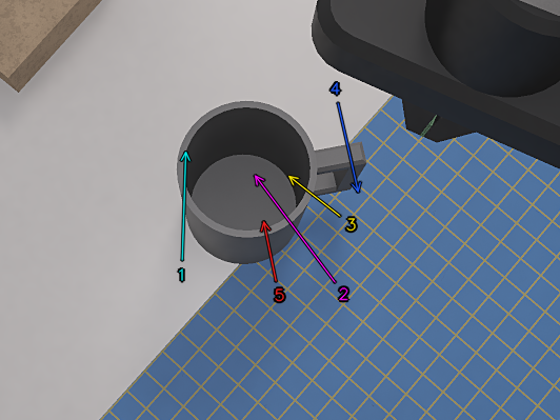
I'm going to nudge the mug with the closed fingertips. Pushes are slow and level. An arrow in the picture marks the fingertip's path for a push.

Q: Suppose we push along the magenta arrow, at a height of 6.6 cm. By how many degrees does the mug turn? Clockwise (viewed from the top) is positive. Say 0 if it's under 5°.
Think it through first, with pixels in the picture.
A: The push goes from (334, 282) to (255, 175).
In the picture, it goes mostly up.
The center of mass is at (255, 189). Projected to the push's height, it's at (257, 179).
The push's line passes through the center of mass.
Pushing up, through the center of mass, slides it with almost no turn.
Answer: 0
